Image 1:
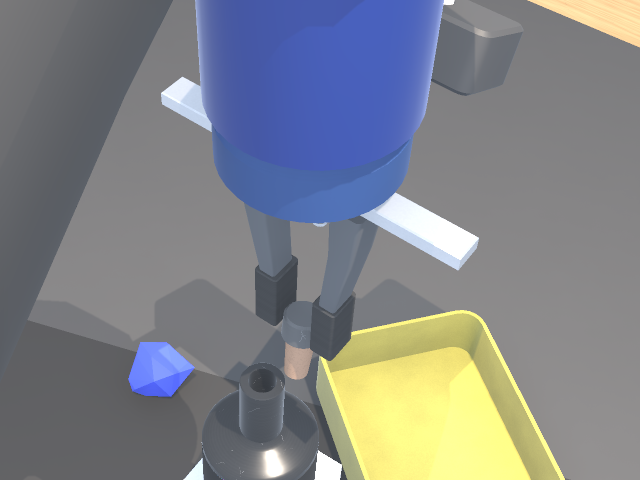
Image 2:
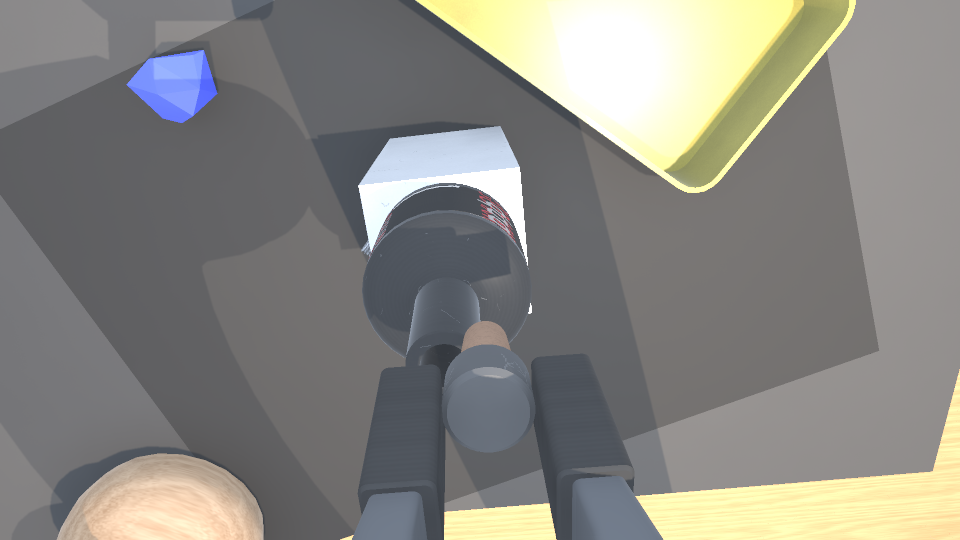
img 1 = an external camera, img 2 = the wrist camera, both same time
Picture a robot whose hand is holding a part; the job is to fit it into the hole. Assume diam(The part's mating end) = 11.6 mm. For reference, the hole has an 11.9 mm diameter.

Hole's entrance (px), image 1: [262, 380]
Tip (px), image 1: [296, 370]
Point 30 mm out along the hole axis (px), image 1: [263, 336]
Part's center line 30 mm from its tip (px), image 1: [303, 319]
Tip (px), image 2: [485, 341]
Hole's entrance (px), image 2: [444, 365]
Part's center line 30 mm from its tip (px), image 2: [488, 404]
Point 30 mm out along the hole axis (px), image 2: [441, 446]
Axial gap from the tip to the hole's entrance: 0.006 m
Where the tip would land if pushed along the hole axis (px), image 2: [484, 329]
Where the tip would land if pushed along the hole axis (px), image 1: [295, 378]
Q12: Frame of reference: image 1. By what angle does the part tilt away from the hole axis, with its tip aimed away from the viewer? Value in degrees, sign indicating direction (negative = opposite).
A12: -6.4
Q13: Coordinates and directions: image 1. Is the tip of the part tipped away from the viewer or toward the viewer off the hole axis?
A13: Toward
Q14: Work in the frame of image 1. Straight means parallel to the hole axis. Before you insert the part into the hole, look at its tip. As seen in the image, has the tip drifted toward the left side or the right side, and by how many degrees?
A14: The left side, 3.1 degrees
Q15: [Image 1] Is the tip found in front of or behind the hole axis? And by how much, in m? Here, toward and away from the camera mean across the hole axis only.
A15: Behind, 0.002 m
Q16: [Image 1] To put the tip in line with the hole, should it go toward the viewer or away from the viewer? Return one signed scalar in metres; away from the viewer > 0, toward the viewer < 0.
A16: -0.002
